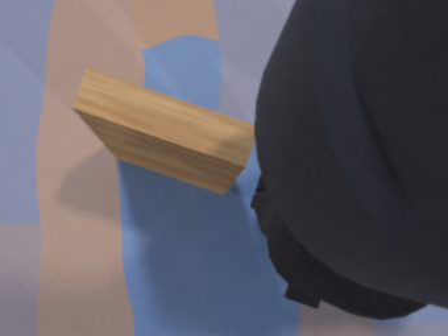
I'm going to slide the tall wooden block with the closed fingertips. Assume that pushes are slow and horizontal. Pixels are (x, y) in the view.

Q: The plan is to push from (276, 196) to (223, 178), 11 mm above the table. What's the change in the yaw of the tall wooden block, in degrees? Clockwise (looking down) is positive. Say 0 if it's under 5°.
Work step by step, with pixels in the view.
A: In the view, it goes mostly left.
The center of mass is at (170, 146). Projected to the push's height, it's at (173, 160).
The push's line passes through the center of mass.
Pushing left, through the center of mass, slides it with almost no turn.
Answer: 0
